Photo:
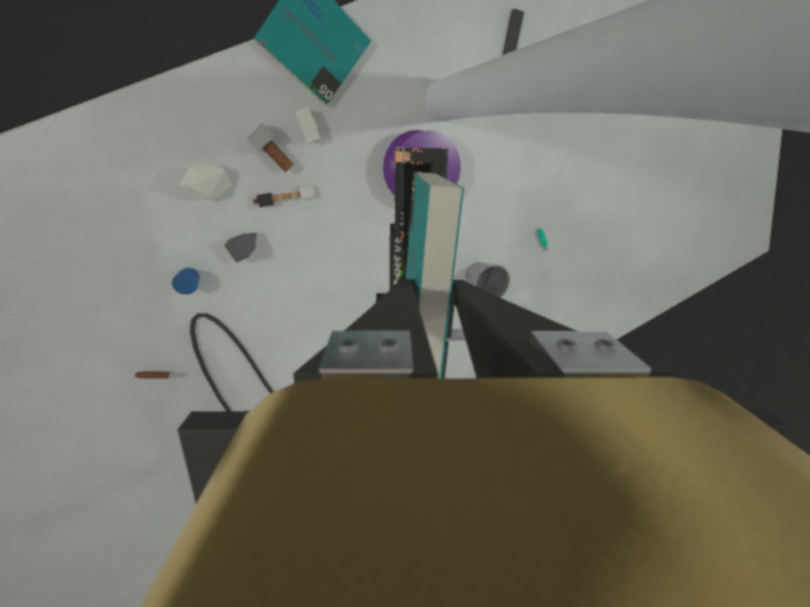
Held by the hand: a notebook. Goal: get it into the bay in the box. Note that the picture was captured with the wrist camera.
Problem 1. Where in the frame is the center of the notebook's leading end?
(419, 245)
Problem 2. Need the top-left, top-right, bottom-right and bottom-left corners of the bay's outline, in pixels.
(404, 163), (431, 164), (426, 302), (401, 302)
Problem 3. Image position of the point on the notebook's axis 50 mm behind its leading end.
(425, 268)
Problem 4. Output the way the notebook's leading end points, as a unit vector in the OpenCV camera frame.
[-0.03, -0.37, 0.93]
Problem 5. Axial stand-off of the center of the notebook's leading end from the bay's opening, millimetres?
Unclear when looking along the axis: roughly 3 to 29 mm. A look from the side would settle it.
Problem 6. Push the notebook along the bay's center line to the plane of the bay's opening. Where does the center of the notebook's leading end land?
(418, 242)
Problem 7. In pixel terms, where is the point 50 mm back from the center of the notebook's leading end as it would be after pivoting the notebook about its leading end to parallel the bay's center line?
(425, 268)
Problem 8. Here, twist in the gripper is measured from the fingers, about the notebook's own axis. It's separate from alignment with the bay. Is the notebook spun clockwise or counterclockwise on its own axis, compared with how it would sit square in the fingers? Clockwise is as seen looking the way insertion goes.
clockwise
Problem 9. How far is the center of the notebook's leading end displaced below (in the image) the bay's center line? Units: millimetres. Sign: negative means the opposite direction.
+3
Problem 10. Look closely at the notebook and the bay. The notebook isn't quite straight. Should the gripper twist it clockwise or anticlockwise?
anticlockwise
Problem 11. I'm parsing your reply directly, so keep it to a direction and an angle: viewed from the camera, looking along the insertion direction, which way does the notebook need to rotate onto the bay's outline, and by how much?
counterclockwise 3.0°
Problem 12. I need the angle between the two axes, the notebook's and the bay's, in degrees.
0.0°
